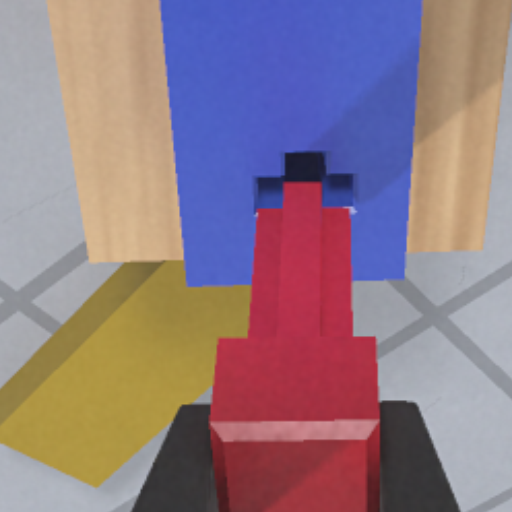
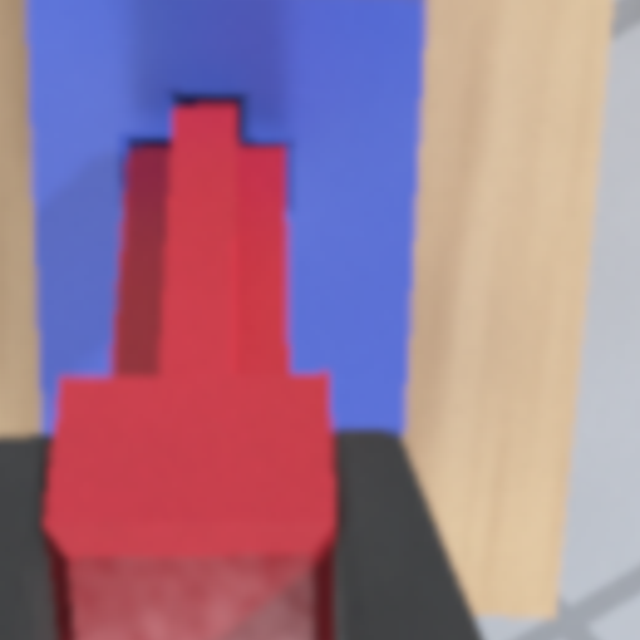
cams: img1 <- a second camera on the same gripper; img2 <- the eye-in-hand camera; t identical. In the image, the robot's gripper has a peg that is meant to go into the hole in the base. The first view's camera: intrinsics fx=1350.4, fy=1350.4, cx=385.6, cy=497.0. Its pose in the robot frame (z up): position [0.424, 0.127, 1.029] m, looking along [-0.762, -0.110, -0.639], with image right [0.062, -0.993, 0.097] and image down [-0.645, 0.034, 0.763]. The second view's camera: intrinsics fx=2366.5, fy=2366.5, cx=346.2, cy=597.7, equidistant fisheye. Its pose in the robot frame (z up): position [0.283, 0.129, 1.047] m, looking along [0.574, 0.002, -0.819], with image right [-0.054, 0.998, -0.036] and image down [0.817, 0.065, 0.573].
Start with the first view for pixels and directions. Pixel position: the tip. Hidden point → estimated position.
(304,221)
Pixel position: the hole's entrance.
(305,194)
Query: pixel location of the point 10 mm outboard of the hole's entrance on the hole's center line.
(312,261)
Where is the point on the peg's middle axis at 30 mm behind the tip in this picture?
(299,415)
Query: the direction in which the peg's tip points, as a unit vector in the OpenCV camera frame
[-0.03, -0.68, 0.74]
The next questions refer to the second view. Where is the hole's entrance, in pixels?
(206,173)
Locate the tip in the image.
(207,169)
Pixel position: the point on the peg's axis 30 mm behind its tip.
(197,506)
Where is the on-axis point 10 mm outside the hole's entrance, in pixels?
(190,249)
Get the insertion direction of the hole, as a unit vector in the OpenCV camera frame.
[0.04, -0.57, 0.82]
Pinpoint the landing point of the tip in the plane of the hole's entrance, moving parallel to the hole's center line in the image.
(211,152)
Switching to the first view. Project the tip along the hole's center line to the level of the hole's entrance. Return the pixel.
(303,206)
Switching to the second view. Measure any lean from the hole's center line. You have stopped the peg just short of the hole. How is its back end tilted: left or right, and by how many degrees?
Right, 5°
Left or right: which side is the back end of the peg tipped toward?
Right
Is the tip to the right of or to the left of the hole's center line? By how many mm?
0 mm
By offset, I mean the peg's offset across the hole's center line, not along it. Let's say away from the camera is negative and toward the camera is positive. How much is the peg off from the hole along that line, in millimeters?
+1 mm
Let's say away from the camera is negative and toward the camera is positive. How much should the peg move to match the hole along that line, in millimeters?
-1 mm
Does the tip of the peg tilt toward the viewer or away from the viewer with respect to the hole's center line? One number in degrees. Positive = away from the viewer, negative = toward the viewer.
-7
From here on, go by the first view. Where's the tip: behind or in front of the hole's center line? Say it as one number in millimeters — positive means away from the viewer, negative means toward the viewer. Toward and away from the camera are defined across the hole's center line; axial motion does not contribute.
1
